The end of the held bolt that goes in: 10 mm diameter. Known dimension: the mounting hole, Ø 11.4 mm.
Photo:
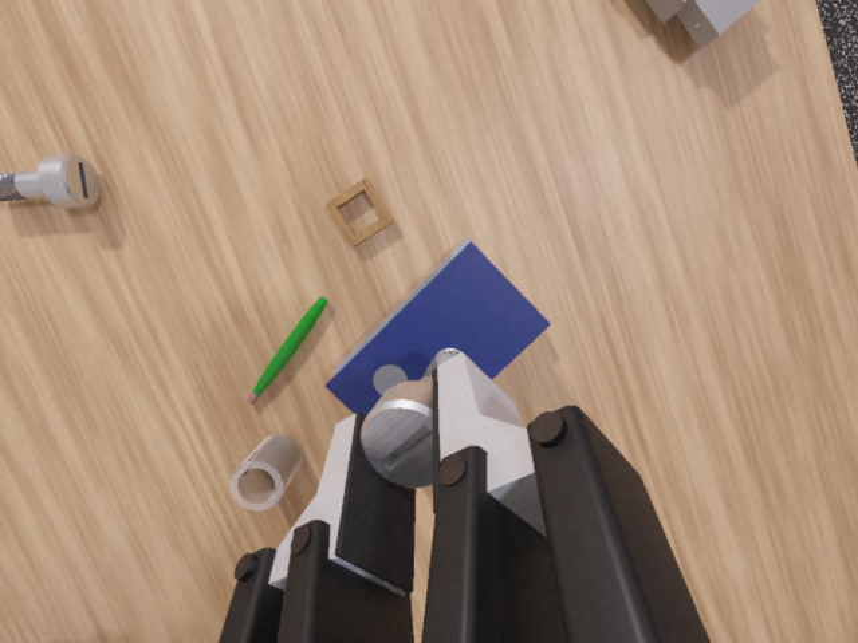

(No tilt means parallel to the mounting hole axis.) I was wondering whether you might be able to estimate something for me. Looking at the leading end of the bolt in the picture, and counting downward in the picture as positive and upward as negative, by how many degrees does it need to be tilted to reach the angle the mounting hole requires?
+11°
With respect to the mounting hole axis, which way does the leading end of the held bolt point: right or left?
Right
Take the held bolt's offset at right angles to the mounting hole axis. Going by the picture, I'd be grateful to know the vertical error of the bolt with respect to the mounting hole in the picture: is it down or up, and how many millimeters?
Up, 12.4 mm
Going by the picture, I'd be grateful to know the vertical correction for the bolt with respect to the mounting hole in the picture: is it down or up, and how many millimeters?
Down, 12.4 mm
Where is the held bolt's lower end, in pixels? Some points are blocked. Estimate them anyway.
(452, 365)
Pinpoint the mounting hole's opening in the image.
(390, 381)
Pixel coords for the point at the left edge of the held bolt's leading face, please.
(434, 363)
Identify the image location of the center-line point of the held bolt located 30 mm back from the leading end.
(419, 424)
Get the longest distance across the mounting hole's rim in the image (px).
35 px
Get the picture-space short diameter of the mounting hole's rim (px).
34 px
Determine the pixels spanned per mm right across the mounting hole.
3.1
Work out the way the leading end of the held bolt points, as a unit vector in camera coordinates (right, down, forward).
[0.26, -0.31, 0.91]
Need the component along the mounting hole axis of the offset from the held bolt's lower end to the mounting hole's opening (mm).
30.6 mm
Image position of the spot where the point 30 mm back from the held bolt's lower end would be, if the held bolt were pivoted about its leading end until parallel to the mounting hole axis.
(458, 398)
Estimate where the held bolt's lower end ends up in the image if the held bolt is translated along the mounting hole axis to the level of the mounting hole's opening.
(448, 344)
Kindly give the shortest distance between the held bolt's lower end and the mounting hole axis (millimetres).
22.6 mm
